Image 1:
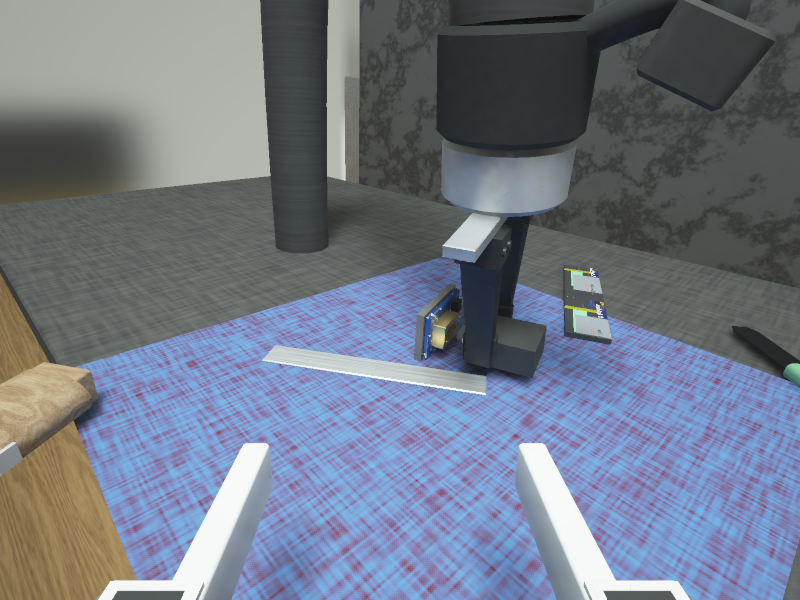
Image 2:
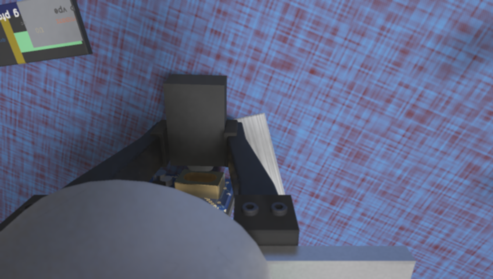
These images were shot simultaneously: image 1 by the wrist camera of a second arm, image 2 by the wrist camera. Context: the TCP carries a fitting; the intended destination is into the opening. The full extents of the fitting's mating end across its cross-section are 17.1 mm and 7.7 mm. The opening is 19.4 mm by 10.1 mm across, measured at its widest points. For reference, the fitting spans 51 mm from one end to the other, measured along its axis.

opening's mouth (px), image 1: [451, 330]
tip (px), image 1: [460, 332]
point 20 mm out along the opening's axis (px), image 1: [480, 338]
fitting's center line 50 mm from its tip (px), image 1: [538, 350]
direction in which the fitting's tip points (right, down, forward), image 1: [-0.88, -0.20, 0.44]
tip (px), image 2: [200, 168]
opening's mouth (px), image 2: [200, 177]
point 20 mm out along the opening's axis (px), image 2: [198, 145]
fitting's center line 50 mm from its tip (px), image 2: [196, 81]
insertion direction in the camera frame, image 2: [0.00, 0.92, 0.38]
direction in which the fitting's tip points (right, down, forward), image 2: [-0.03, 0.90, 0.43]
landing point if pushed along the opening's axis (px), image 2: [201, 178]
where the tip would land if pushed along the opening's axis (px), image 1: [451, 329]

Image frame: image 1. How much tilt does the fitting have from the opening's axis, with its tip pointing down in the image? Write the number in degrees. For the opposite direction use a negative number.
1.2

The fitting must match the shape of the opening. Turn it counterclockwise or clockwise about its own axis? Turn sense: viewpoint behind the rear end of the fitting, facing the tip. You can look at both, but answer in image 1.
clockwise

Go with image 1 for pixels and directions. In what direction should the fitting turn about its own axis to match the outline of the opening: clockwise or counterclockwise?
clockwise

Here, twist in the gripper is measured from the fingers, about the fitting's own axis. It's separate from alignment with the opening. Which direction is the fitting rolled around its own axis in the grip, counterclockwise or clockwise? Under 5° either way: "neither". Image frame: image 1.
neither

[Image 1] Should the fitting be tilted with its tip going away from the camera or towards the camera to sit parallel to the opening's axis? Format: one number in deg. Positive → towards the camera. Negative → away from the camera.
3.0

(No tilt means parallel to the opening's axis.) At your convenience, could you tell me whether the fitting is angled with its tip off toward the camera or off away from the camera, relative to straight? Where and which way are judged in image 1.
Away

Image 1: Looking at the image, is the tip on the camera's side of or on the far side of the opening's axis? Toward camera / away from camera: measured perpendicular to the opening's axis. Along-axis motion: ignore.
camera's side

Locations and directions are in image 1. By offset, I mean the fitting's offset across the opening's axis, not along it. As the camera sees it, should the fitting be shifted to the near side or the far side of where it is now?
the far side
